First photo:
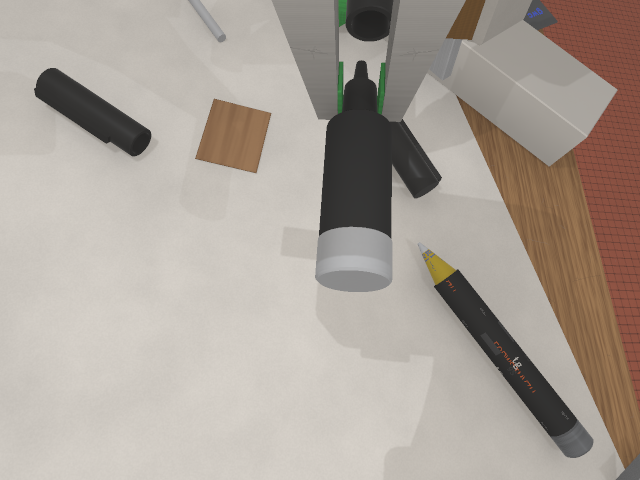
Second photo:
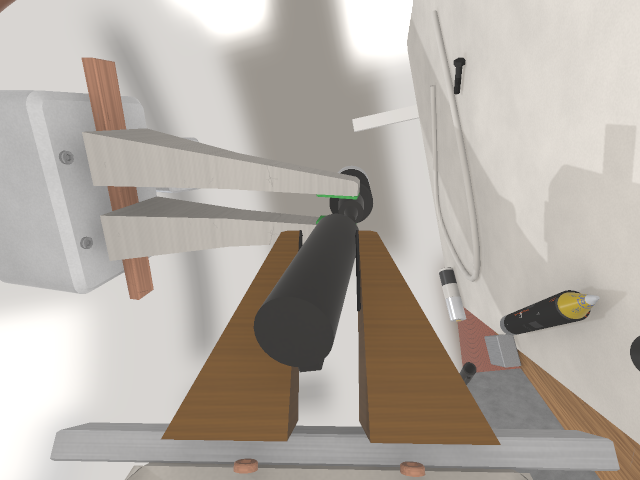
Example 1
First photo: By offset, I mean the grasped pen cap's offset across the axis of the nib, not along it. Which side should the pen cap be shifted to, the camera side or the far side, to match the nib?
The far side, 4 mm.
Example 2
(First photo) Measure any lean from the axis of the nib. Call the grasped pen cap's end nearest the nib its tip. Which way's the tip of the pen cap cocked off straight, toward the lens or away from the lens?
Away
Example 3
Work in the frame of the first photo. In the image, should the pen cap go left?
Yes
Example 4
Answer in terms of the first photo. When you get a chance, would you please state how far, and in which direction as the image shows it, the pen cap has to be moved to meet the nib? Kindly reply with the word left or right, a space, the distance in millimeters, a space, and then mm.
left 2 mm
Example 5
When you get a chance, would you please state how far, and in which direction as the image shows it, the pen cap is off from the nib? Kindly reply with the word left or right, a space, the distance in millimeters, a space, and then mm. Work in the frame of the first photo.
right 2 mm
